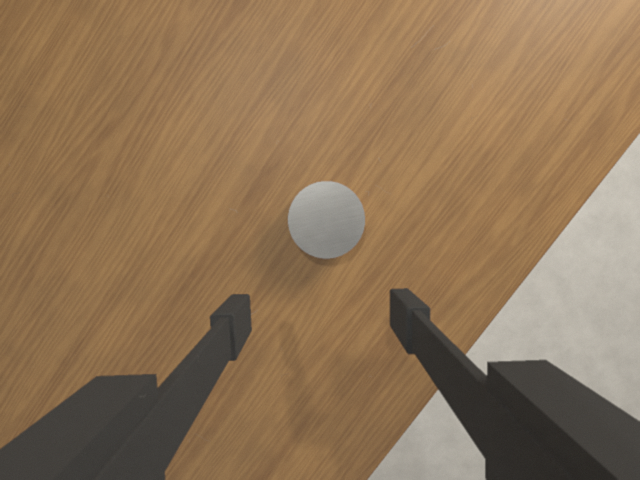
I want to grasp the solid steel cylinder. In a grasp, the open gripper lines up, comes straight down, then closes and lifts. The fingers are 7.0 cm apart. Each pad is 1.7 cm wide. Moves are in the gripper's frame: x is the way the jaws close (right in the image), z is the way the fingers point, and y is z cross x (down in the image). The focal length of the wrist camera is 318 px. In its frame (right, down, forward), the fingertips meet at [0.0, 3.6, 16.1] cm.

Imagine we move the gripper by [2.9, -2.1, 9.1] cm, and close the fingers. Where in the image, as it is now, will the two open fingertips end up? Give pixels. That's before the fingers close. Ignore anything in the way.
[310, 247] and [399, 244]

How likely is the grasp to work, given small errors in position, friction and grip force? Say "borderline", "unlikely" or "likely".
unlikely
